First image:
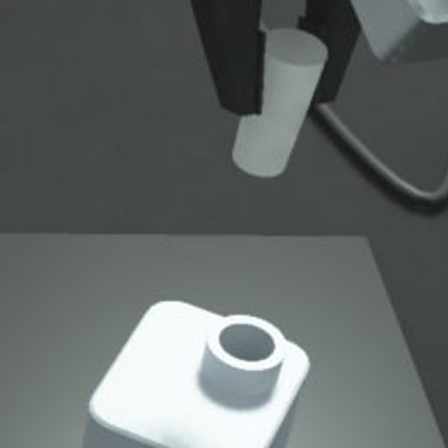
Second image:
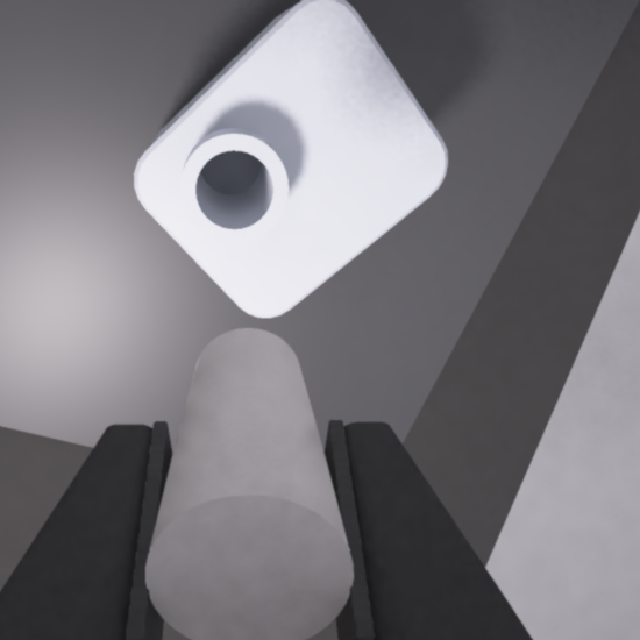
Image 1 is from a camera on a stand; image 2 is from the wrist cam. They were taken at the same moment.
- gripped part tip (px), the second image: (247, 377)
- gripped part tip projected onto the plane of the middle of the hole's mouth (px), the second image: (234, 256)
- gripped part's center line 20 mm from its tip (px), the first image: (274, 109)
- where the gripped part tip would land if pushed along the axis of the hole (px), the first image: (223, 310)
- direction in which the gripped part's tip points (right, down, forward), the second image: [-0.01, -0.41, 0.91]
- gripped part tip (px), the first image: (258, 159)
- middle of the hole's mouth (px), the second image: (234, 191)
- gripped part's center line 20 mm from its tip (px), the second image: (248, 444)
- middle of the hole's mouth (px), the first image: (246, 342)

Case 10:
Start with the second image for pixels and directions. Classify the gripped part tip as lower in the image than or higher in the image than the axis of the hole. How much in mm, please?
17 mm lower

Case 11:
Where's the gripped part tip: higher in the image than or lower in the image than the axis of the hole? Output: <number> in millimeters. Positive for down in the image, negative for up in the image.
17
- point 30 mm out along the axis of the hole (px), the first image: (263, 276)
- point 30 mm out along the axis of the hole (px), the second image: (239, 220)

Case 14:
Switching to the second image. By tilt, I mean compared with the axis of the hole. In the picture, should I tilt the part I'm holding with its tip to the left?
Yes
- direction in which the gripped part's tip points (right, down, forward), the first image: [-0.11, 0.71, 0.70]

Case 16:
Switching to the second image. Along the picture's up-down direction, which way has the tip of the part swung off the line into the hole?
Downward

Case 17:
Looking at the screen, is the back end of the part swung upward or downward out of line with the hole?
upward

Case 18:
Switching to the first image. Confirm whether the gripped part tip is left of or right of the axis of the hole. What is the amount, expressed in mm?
10 mm left
